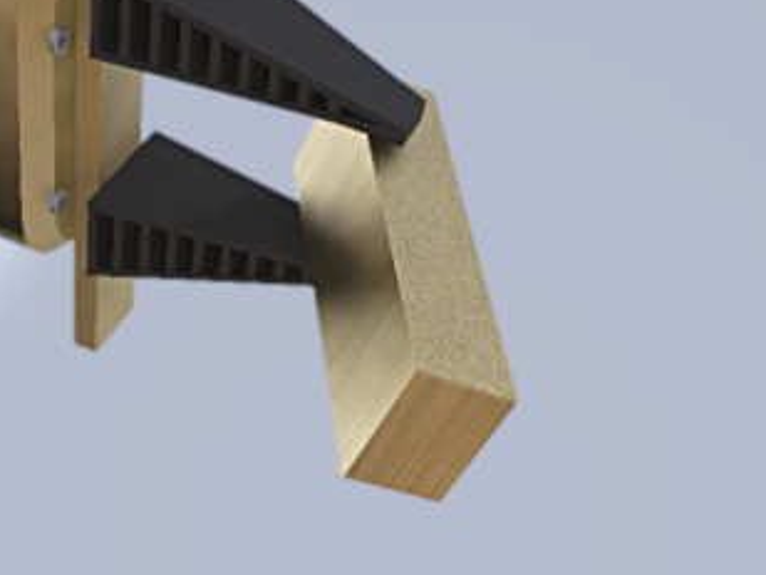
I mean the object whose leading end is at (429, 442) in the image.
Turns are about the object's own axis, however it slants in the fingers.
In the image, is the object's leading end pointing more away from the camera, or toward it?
Toward
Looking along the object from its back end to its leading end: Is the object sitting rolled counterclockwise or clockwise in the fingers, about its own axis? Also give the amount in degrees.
Counterclockwise, 19°
